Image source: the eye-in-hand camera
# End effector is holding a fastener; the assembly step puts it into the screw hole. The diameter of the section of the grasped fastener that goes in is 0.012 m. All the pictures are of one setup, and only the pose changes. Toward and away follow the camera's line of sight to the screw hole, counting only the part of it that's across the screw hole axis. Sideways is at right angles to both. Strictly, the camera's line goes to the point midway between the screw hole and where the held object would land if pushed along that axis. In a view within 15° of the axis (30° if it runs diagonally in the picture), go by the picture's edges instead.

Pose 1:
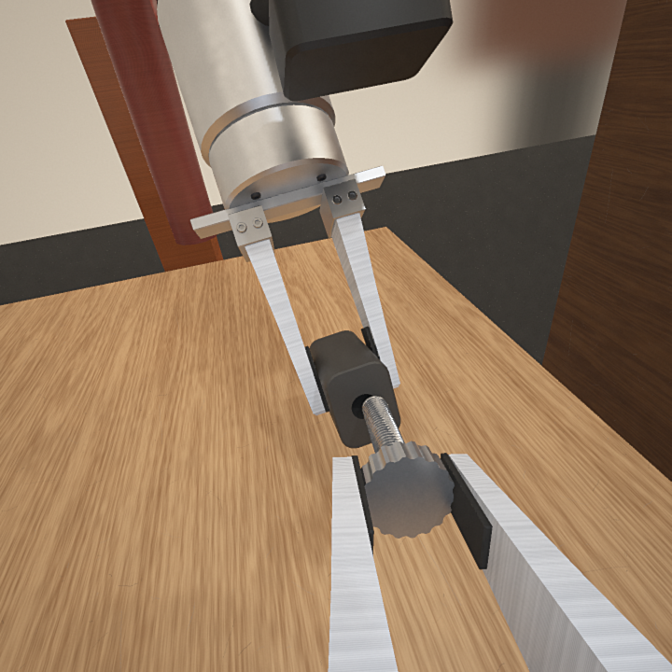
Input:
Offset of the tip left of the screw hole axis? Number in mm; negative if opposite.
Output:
-4
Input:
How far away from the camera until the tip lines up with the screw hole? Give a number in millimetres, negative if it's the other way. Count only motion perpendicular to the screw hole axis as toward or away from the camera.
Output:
-2
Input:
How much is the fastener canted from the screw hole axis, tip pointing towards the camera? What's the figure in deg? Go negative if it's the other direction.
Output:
-5
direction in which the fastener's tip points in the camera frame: [-0.06, -0.25, 0.97]

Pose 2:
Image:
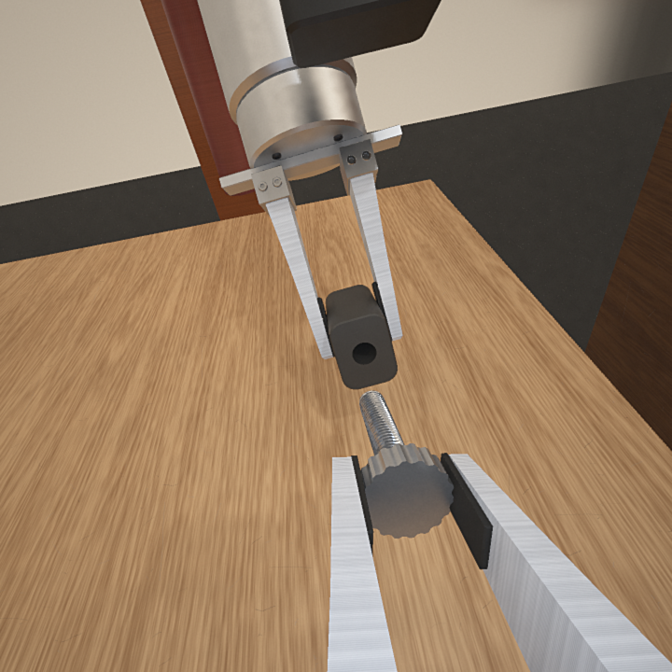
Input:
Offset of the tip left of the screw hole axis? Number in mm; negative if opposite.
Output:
+3
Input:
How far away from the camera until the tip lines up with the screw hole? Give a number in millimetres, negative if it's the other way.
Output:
-10
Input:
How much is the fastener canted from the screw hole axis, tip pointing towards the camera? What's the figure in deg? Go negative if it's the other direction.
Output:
-4
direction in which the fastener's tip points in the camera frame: [-0.09, -0.31, 0.95]

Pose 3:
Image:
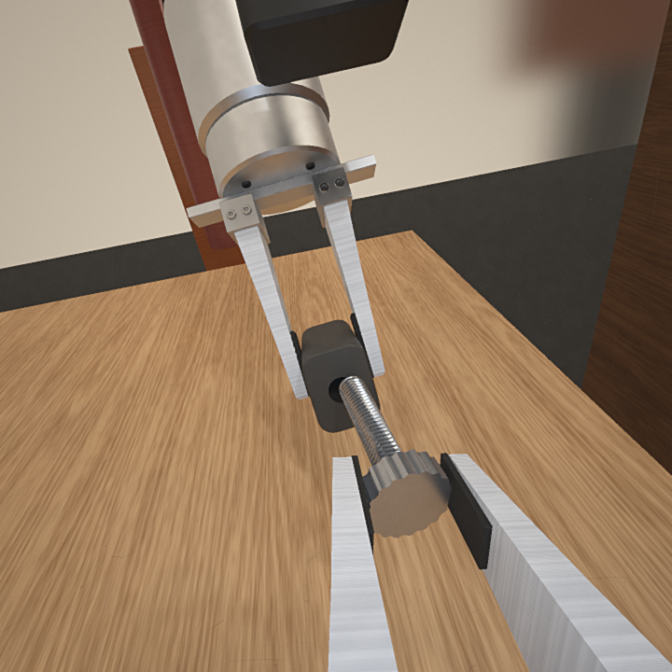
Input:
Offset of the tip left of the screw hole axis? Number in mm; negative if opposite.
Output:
-5
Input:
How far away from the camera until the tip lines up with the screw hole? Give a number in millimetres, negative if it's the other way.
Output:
+2
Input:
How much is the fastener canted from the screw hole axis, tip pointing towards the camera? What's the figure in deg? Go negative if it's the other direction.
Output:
+16
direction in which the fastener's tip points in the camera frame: [-0.25, -0.46, 0.85]

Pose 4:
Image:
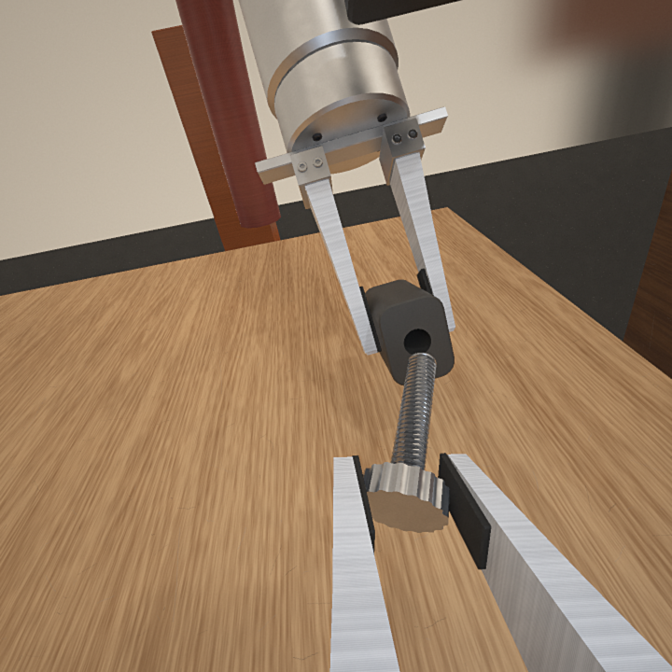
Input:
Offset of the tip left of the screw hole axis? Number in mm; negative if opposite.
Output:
+1
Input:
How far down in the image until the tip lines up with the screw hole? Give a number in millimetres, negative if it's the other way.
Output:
-5
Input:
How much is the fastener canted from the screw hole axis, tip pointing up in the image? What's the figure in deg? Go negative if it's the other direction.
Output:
+29
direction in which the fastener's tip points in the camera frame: [0.25, -0.69, 0.68]

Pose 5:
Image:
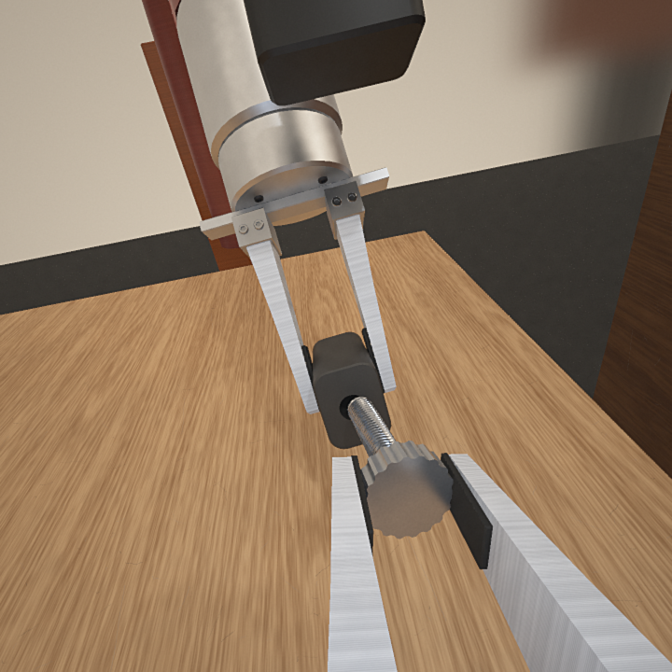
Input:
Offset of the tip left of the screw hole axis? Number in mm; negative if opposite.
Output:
-3
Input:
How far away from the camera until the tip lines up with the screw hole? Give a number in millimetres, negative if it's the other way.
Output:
-1
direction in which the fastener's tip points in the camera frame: [-0.18, -0.25, 0.95]

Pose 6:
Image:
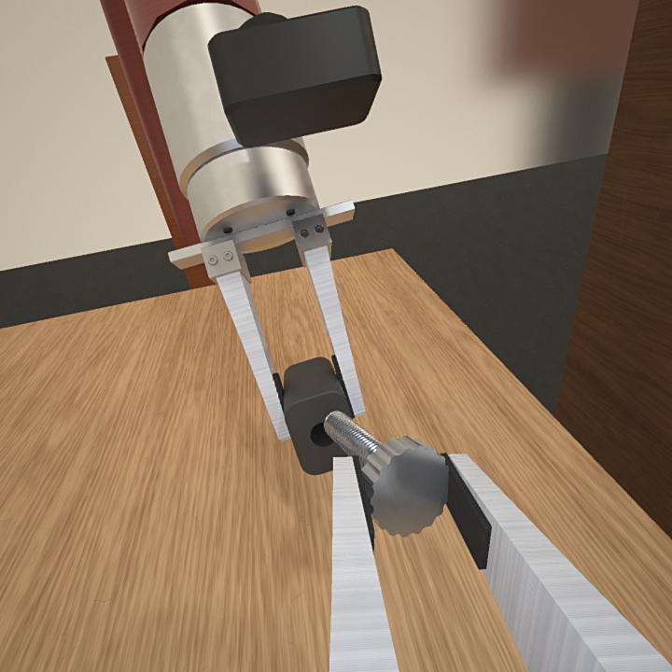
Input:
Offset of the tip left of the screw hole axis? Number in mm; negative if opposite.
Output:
-7
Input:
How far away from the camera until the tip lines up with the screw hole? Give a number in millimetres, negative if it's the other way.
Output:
+7
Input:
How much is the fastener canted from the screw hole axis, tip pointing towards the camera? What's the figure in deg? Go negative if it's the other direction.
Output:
-2
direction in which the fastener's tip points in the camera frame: [-0.36, -0.12, 0.92]

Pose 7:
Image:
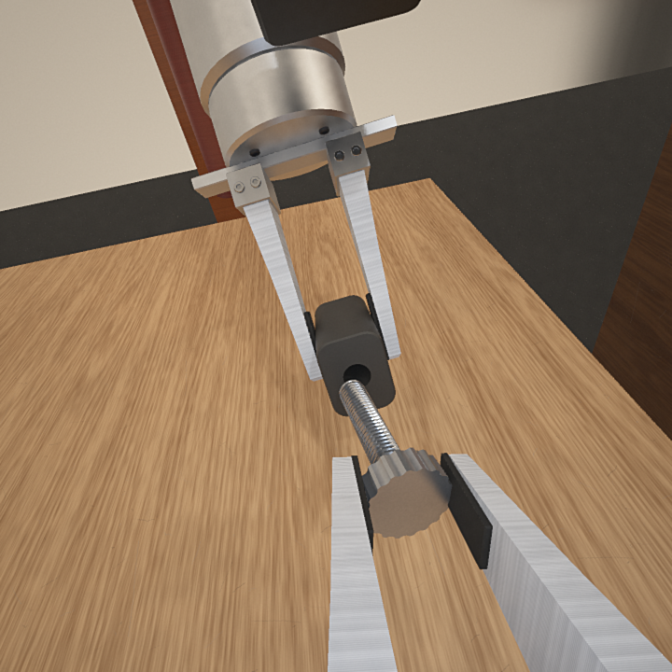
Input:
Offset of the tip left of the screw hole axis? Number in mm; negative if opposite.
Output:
+4
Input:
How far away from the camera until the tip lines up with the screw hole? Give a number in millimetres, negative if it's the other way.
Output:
-4
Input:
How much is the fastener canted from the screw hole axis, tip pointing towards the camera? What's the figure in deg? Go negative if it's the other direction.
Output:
+6
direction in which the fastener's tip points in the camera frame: [-0.24, -0.42, 0.87]

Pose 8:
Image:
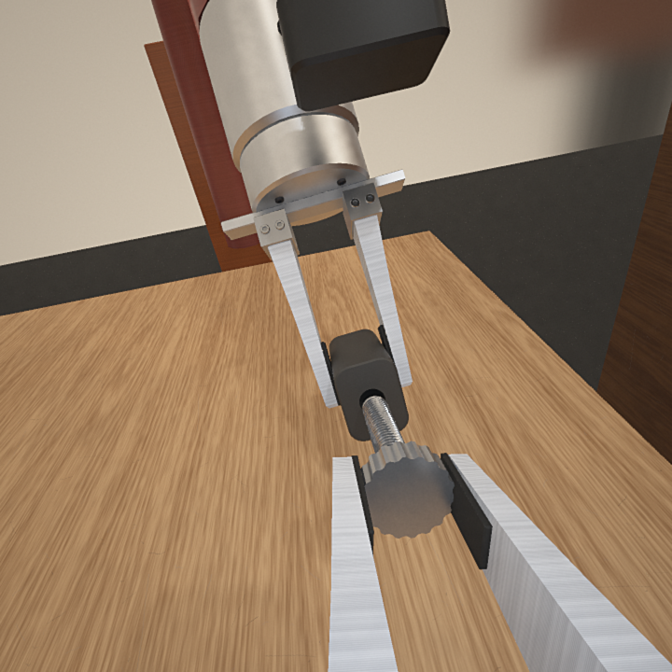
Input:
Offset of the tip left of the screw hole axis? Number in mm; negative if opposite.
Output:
0
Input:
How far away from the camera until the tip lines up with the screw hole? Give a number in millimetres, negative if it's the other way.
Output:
0
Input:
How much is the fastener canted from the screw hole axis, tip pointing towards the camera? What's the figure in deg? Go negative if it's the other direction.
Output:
0
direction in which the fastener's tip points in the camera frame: [-0.06, -0.25, 0.97]
